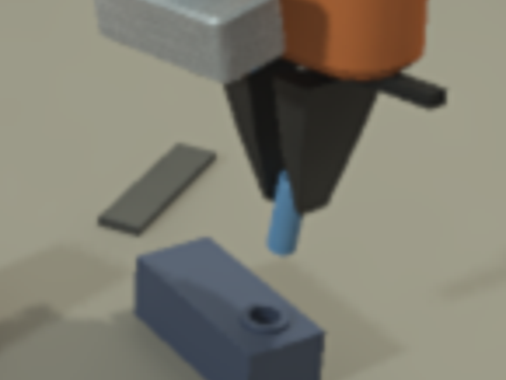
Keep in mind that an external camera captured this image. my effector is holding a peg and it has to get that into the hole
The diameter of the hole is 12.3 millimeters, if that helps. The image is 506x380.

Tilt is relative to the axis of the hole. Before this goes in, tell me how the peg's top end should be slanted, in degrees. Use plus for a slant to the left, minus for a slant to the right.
+5°

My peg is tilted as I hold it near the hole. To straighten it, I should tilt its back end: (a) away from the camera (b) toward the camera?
a

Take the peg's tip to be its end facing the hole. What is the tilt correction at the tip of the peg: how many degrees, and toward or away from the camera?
10° toward the camera

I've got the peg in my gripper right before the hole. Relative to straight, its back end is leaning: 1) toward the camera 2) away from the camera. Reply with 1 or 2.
1

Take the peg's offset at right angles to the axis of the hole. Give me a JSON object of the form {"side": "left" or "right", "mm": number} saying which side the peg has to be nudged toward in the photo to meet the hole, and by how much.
{"side": "left", "mm": 3.6}

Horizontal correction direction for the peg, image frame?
left

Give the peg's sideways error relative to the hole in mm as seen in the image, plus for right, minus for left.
+3.6 mm
